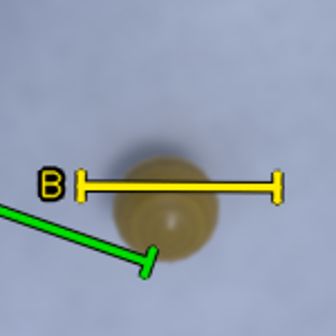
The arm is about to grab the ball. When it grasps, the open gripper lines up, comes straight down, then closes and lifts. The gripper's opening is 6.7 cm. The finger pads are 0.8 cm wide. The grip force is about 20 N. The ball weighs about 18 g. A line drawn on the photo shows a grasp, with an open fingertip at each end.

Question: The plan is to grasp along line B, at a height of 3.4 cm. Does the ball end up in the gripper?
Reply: No
